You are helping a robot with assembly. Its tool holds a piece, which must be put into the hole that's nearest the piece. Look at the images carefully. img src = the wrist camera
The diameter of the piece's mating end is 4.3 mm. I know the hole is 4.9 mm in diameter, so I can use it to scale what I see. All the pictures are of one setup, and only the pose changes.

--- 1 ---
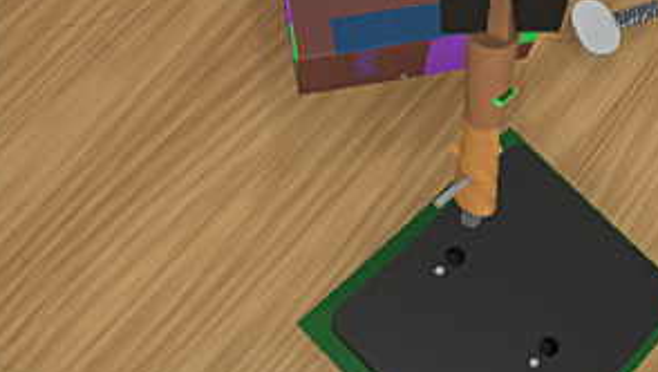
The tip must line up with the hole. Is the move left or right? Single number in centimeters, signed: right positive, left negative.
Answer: 0.00
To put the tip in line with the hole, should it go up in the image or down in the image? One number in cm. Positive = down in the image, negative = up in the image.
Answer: 0.35

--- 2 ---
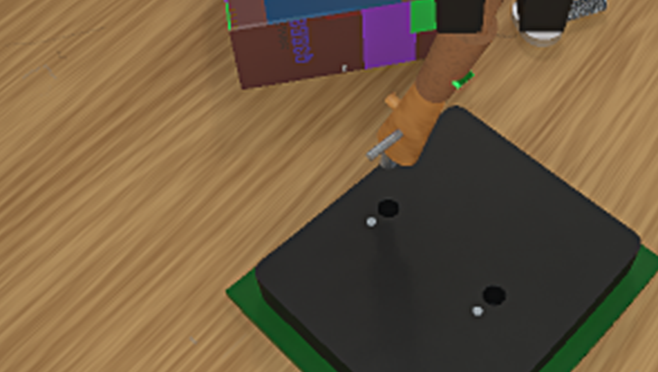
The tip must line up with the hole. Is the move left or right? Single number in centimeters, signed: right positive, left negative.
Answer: -0.02
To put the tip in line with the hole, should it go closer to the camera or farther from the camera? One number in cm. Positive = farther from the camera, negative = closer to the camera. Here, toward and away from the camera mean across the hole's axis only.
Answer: -0.57

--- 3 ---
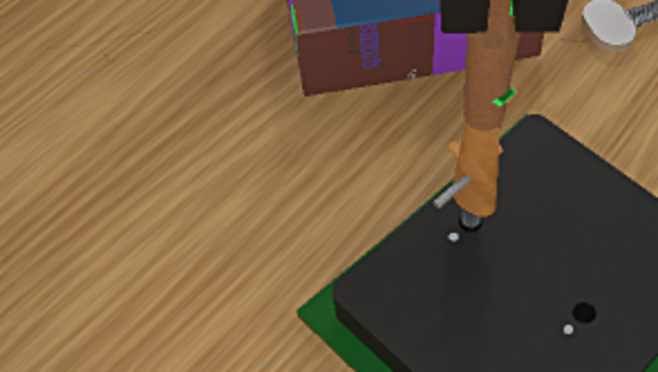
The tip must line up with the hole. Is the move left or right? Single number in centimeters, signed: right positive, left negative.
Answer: 0.00
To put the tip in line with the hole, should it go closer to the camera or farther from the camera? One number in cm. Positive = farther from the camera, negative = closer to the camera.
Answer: 0.00

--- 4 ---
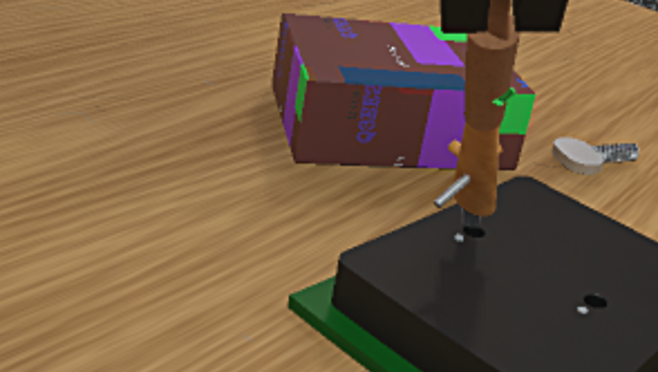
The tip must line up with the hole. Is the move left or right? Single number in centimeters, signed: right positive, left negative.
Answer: 0.13
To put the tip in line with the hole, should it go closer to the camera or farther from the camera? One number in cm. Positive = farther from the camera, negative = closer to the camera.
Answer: 0.05

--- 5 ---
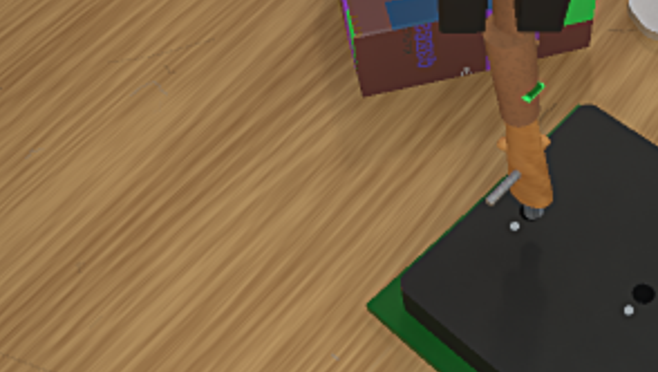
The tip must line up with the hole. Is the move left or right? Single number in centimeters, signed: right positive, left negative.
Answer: -0.07
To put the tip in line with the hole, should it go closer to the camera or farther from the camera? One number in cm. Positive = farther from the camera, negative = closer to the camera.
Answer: 0.36

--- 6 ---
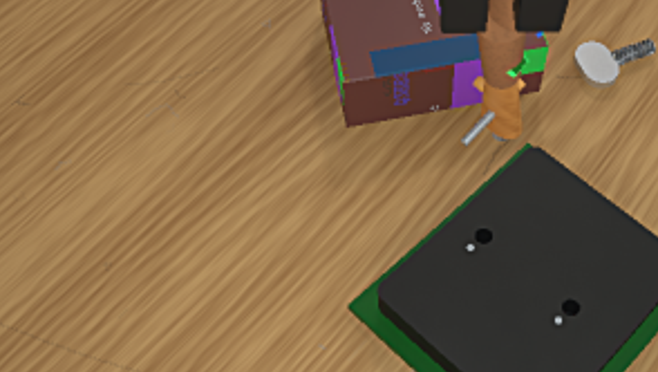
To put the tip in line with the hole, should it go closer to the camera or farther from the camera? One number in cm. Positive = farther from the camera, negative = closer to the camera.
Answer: 0.02
